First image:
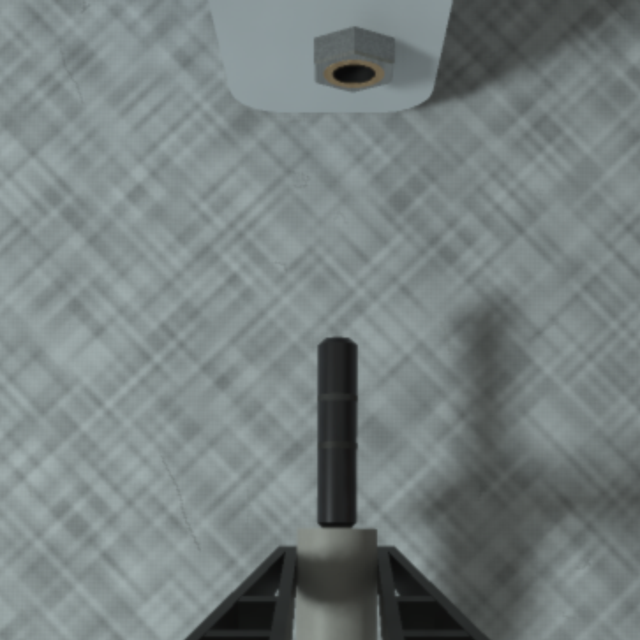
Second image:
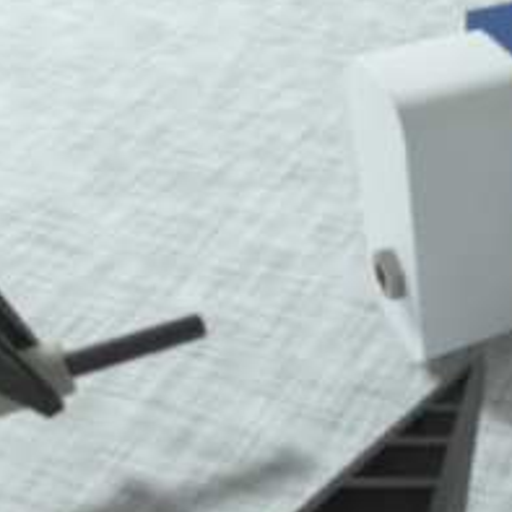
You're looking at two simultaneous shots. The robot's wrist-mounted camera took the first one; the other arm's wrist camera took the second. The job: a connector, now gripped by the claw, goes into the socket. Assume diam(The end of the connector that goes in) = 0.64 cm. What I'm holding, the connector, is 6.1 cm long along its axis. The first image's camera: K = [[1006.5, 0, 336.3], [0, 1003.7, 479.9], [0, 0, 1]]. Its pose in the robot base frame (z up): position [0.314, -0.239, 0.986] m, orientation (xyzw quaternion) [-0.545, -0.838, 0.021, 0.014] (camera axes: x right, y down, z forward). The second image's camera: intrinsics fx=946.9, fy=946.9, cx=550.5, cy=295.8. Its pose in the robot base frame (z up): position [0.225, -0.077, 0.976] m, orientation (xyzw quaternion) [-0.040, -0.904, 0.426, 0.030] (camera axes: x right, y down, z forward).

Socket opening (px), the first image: (354, 74)
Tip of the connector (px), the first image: (337, 339)
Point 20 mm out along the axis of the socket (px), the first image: (354, 196)
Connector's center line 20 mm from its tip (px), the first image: (337, 465)
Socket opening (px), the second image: (381, 276)
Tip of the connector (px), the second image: (204, 324)
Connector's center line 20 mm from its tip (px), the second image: (114, 351)
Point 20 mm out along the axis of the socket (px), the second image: (303, 300)
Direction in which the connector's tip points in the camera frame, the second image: [0.87, -0.30, 0.39]
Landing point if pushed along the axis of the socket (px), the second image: (377, 271)
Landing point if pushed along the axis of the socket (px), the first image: (337, 74)

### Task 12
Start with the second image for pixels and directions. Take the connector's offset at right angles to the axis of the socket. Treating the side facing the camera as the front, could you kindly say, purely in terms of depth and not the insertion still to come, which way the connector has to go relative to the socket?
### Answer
Toward the front

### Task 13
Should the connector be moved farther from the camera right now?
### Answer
No

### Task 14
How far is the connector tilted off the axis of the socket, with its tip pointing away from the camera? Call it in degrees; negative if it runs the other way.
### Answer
0
